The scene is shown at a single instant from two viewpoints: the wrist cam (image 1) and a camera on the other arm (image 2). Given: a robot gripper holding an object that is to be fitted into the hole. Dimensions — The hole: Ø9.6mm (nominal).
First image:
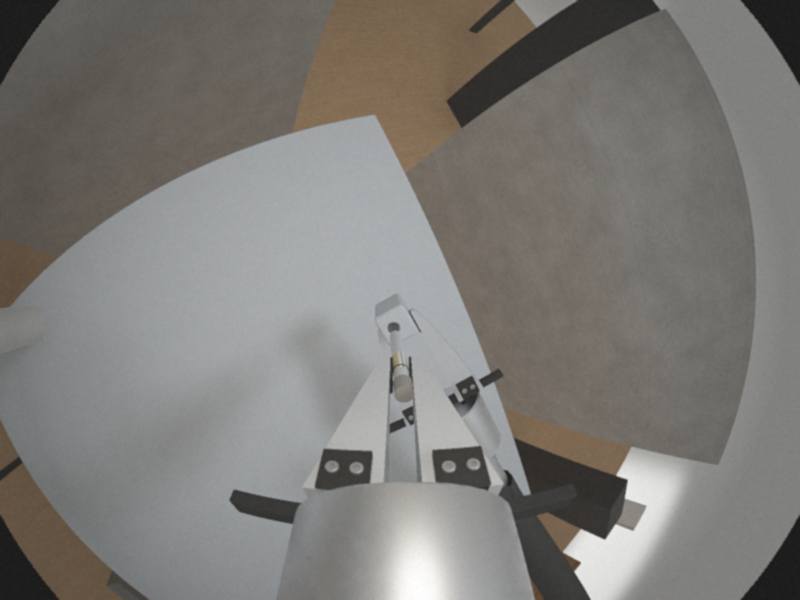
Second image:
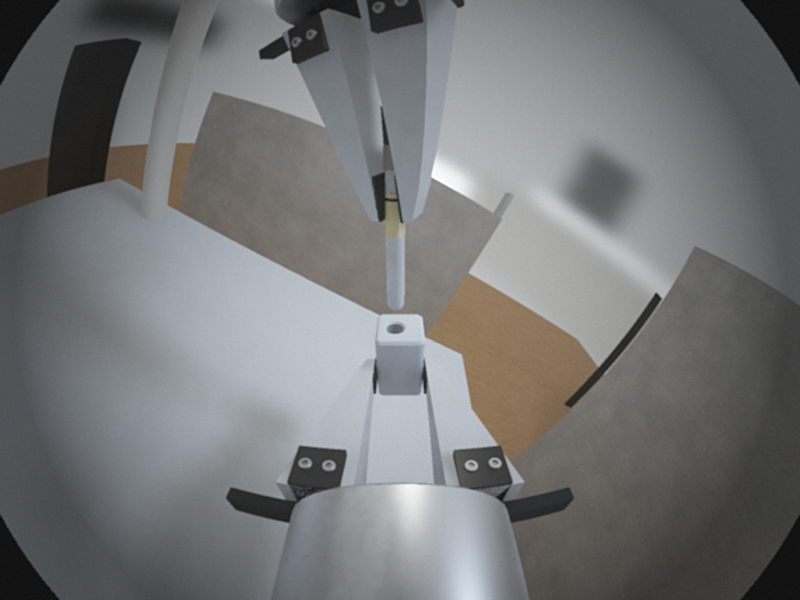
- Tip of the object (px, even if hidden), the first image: (395, 334)
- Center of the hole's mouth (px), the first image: (393, 328)
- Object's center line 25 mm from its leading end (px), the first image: (397, 348)
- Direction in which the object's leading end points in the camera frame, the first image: [-0.07, -0.25, 0.96]
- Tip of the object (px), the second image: (395, 308)
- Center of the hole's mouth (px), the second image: (395, 327)
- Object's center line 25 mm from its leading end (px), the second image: (395, 263)
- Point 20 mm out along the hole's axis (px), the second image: (394, 294)
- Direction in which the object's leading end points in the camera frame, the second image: [0.00, 0.87, 0.50]
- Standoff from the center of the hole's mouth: 11.8 mm
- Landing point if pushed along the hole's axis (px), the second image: (396, 327)
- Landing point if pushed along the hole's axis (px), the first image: (394, 328)
